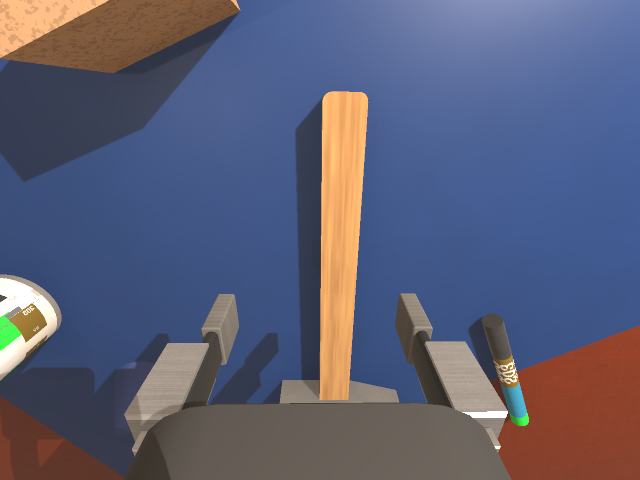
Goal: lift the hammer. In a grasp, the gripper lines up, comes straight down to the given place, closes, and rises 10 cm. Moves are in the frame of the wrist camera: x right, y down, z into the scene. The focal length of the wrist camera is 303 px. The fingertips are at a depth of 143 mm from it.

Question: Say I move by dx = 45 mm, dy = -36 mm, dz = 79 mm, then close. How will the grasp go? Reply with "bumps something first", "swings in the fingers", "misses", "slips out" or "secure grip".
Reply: bumps something first

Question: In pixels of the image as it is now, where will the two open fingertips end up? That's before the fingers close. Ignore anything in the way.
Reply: (328, 236) and (430, 236)
